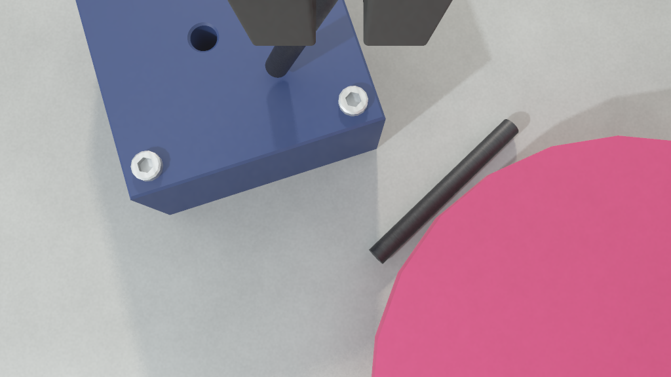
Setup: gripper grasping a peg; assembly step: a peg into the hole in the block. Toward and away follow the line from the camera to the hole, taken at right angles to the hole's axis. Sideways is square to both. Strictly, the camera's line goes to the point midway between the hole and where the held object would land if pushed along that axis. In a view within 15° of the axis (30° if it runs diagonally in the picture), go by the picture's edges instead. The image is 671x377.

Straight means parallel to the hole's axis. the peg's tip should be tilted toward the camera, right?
yes

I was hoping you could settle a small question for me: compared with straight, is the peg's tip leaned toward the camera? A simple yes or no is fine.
No

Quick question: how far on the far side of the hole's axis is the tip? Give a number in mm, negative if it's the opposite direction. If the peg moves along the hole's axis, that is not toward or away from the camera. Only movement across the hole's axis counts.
-13.5

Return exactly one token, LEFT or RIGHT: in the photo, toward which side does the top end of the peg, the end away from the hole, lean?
RIGHT

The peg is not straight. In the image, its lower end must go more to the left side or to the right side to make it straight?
right

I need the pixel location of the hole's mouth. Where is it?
(203, 37)

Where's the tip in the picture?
(276, 66)

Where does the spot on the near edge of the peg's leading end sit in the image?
(281, 77)

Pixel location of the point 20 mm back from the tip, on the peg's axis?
(299, 30)

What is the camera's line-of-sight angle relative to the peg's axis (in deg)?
22

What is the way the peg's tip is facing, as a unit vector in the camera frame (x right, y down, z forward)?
[-0.30, 0.12, 0.95]

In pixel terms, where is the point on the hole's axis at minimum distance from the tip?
(200, 31)

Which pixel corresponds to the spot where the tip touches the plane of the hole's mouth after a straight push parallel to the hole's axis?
(278, 70)

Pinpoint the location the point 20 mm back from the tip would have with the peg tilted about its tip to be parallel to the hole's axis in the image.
(264, 24)
